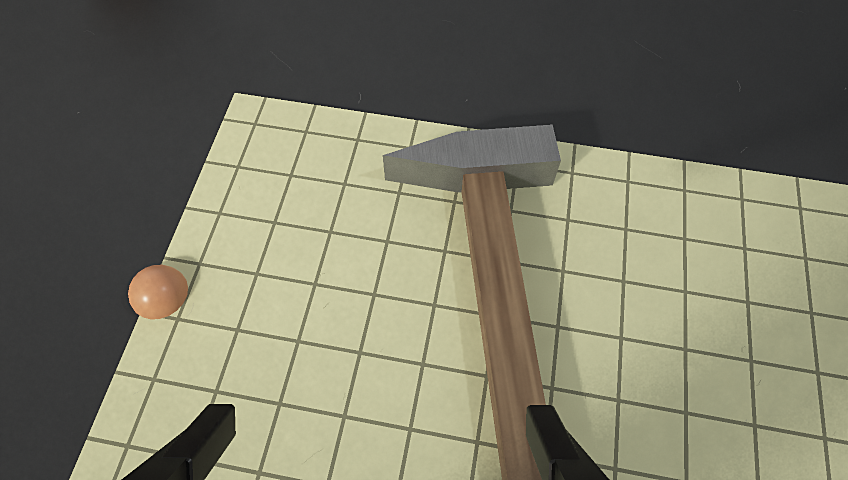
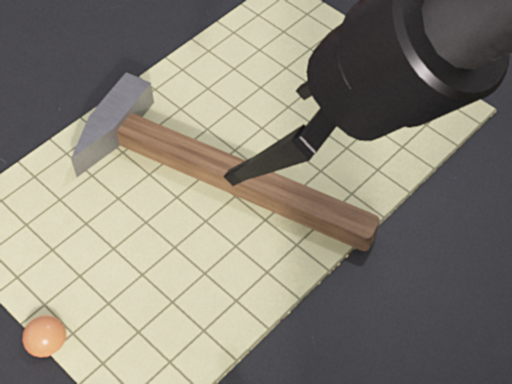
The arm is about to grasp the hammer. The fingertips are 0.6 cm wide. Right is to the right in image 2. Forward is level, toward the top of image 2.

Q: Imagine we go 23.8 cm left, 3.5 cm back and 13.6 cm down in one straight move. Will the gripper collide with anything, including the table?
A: No.
